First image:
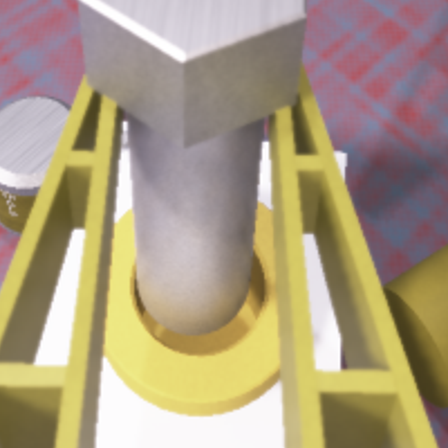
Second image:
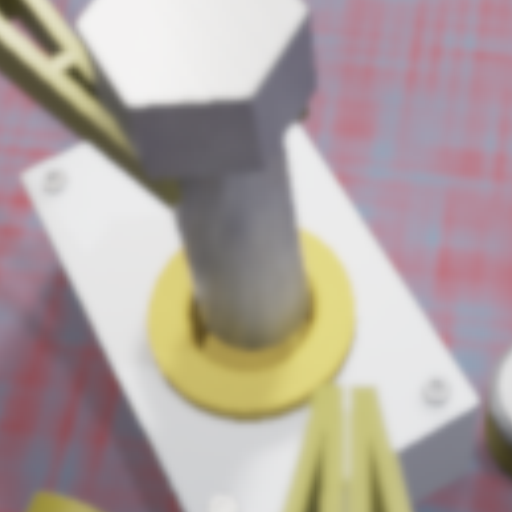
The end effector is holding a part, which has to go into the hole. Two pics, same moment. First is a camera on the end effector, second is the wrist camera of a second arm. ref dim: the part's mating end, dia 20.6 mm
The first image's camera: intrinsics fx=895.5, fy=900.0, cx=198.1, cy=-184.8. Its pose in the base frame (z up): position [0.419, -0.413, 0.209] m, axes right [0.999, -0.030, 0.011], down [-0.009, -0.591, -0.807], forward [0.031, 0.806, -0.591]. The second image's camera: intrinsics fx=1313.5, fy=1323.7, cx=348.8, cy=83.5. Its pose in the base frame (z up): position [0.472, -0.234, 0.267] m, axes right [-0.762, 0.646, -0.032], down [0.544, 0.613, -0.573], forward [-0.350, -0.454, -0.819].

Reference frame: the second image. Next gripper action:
It's lined up and straight, so guide it straight in.
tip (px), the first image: (193, 274)
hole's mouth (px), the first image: (200, 280)
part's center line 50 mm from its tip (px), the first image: (195, 109)
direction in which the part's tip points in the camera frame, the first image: [-0.01, 0.79, 0.61]
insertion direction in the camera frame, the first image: [-0.01, 0.81, 0.59]
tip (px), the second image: (254, 299)
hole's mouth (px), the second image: (251, 308)
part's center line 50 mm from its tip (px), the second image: (221, 150)
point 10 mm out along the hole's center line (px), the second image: (245, 284)
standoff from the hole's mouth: 2.3 mm
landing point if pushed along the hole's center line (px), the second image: (256, 304)
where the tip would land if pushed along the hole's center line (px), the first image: (193, 281)
